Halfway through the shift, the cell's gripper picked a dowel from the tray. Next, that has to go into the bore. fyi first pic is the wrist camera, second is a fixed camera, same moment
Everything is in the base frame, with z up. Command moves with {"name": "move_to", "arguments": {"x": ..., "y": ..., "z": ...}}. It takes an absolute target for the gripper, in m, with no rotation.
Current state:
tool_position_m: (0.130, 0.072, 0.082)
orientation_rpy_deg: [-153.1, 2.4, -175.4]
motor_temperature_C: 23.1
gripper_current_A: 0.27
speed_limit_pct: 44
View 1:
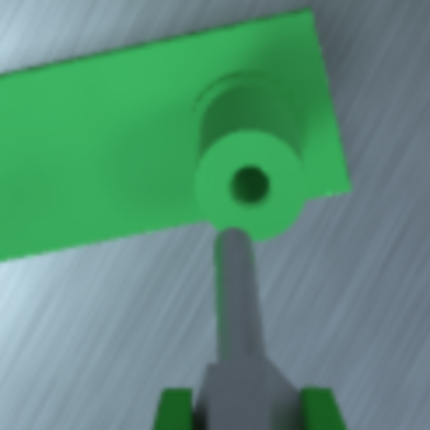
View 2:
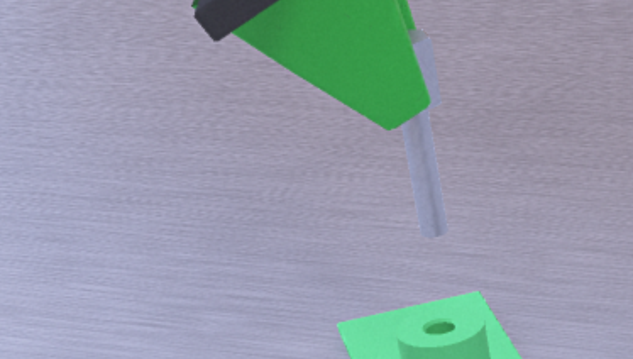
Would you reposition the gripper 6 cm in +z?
{"name": "move_to", "arguments": {"x": 0.130, "y": 0.072, "z": 0.142}}

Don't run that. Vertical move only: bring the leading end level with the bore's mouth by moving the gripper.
{"name": "move_to", "arguments": {"x": 0.130, "y": 0.072, "z": 0.061}}
